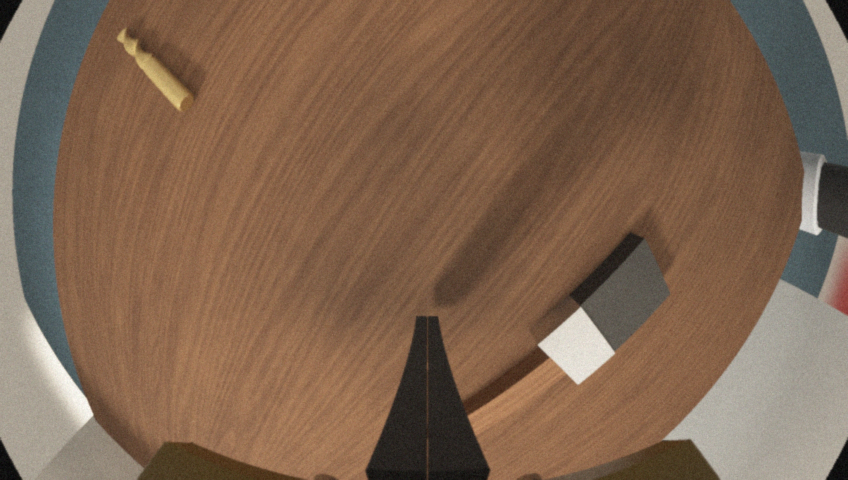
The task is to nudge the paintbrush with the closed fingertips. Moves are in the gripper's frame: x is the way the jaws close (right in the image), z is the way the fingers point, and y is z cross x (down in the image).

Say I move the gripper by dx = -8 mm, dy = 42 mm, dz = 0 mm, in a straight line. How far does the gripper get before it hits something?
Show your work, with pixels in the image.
Path of the gripper's tip: (427, 325) to (411, 392)
Height above the table: 8 mm to 8 mm
Nothing is in the way.
Answer: All the way
